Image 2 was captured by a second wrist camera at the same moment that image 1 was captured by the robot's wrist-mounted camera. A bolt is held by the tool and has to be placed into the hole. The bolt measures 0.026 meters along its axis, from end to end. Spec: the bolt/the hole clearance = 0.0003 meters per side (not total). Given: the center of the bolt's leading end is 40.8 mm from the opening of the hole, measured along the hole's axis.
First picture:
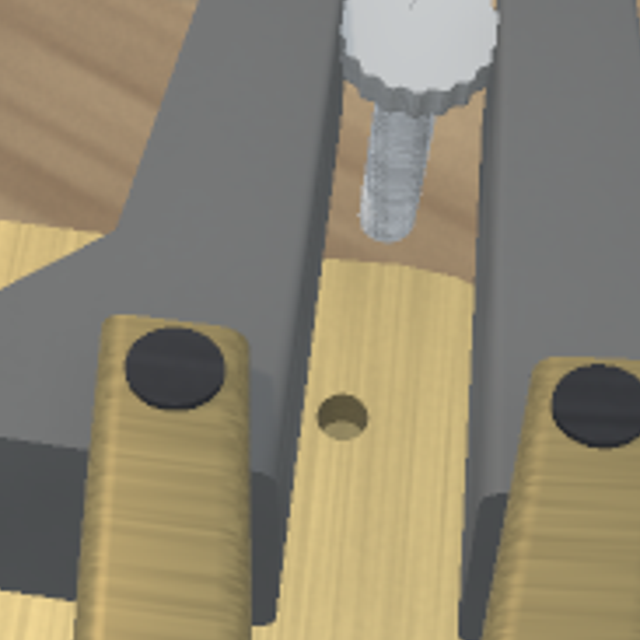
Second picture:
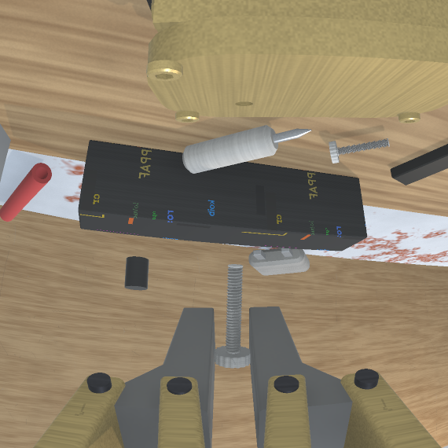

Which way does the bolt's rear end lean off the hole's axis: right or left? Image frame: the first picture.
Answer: right

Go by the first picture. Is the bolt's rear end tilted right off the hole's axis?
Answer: yes

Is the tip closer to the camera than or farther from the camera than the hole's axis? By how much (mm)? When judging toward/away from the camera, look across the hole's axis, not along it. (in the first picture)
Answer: farther, 0.2 mm
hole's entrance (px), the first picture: (342, 417)
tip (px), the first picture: (386, 219)
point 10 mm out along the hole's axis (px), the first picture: (343, 377)
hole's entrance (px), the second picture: (244, 103)
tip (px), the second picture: (235, 265)
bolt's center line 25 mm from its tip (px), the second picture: (232, 358)
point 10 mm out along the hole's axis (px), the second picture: (244, 142)
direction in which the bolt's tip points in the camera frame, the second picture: [0.03, -1.00, 0.09]
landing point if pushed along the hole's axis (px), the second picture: (233, 104)
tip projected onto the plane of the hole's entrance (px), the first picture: (372, 416)

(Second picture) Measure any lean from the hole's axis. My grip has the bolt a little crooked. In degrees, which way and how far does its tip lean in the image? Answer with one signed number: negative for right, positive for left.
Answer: -2°

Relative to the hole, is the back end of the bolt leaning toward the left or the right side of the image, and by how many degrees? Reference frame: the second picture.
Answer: Toward the left side, 2 degrees
